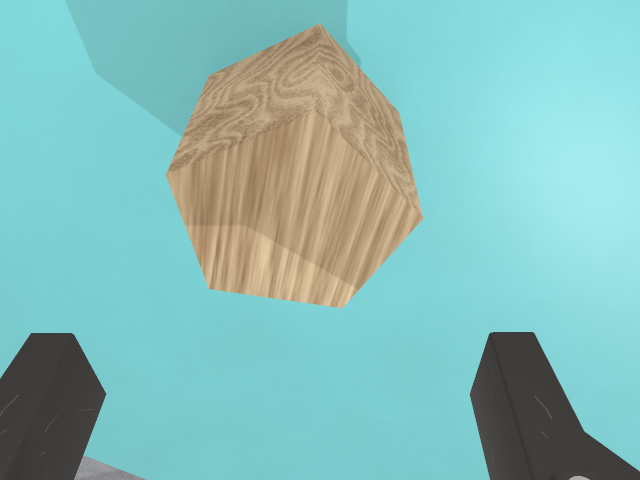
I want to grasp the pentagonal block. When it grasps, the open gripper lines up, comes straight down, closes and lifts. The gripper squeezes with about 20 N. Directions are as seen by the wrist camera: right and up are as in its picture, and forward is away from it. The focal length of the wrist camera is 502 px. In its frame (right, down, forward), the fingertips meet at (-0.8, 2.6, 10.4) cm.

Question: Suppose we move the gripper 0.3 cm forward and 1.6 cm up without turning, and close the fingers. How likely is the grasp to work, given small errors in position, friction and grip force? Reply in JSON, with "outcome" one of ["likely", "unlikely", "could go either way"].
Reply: {"outcome": "likely"}
